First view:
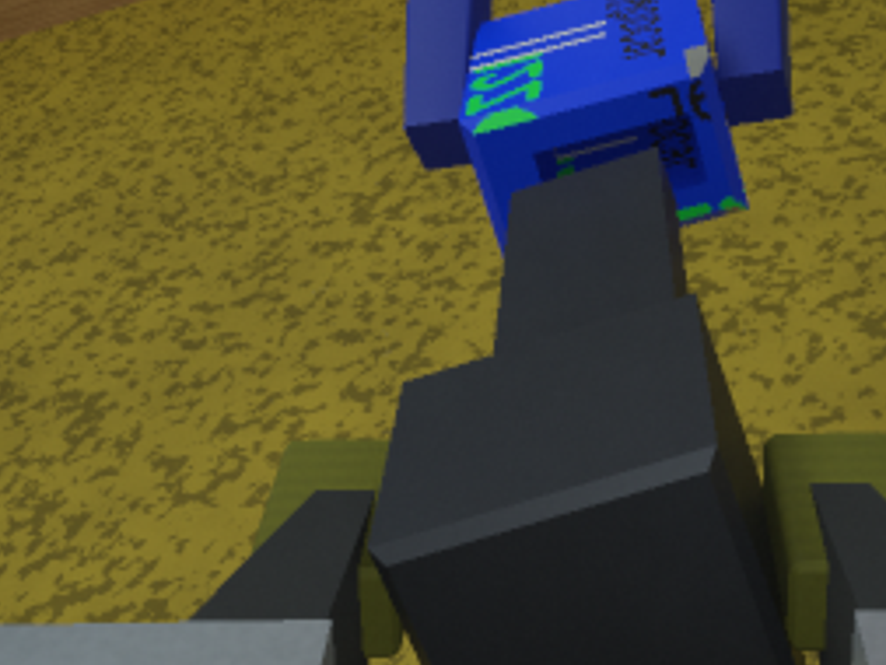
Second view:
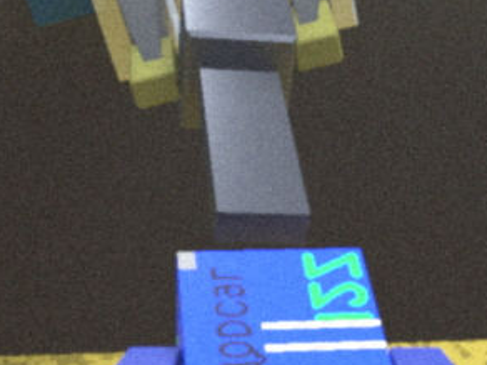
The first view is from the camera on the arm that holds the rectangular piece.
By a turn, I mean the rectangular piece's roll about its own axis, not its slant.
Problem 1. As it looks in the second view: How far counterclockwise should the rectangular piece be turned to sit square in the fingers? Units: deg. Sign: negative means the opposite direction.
18
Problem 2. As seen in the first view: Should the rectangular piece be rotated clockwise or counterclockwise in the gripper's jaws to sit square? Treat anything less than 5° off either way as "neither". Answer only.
clockwise
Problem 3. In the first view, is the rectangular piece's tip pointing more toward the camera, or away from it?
away
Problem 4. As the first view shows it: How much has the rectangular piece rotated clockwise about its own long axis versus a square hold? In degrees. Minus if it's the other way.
-18
